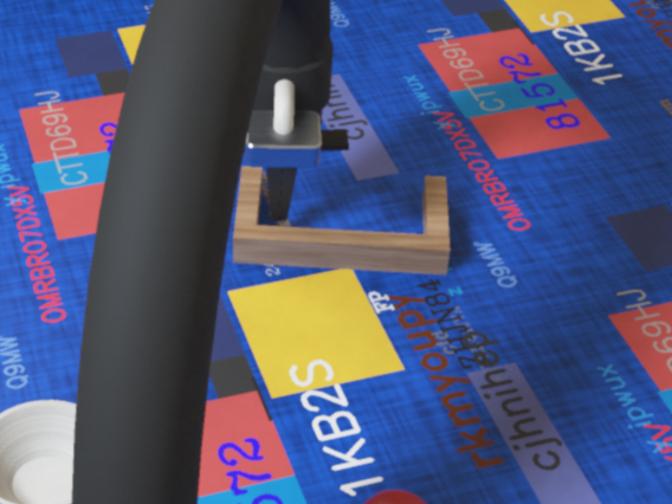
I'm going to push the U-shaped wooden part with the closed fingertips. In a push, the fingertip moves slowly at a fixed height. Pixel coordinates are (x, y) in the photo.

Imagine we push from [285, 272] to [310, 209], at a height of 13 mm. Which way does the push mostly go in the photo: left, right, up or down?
up

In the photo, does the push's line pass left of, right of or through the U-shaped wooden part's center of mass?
Left of it

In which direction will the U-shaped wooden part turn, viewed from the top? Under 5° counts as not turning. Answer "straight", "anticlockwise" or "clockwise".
clockwise
